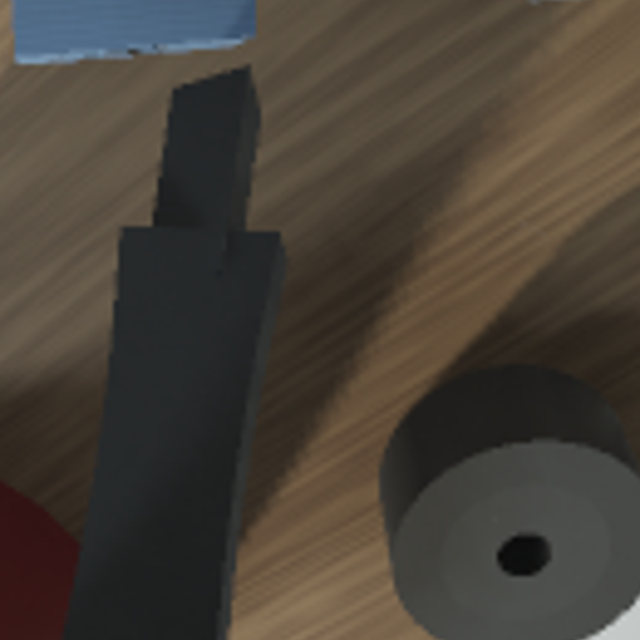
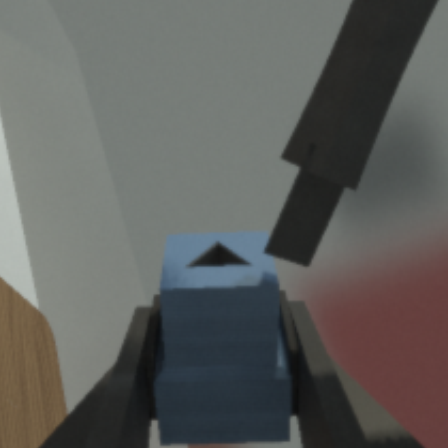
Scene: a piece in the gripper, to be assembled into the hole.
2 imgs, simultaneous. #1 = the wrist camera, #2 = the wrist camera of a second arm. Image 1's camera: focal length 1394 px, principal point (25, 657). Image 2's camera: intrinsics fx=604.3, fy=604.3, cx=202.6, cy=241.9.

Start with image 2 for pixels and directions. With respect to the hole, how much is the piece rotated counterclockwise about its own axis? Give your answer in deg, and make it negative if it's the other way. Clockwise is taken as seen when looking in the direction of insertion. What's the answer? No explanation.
16
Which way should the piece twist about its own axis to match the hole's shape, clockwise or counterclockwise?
clockwise
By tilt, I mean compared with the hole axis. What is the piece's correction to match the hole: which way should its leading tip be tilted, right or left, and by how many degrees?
Right, 24 degrees
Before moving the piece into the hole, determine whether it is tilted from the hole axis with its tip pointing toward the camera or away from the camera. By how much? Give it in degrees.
toward, 15°
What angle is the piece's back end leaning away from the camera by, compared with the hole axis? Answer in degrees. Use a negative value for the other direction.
15
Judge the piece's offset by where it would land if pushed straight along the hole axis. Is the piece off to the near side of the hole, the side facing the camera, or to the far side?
near
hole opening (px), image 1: (129, 51)
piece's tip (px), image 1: (228, 87)
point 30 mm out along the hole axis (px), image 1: (150, 475)
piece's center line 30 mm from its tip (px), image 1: (161, 542)
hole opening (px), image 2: (218, 257)
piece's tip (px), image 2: (279, 255)
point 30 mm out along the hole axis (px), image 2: (209, 11)
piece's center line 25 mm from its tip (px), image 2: (369, 52)
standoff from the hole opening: 3 mm
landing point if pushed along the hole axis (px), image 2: (279, 276)
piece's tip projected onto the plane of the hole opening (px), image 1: (226, 39)
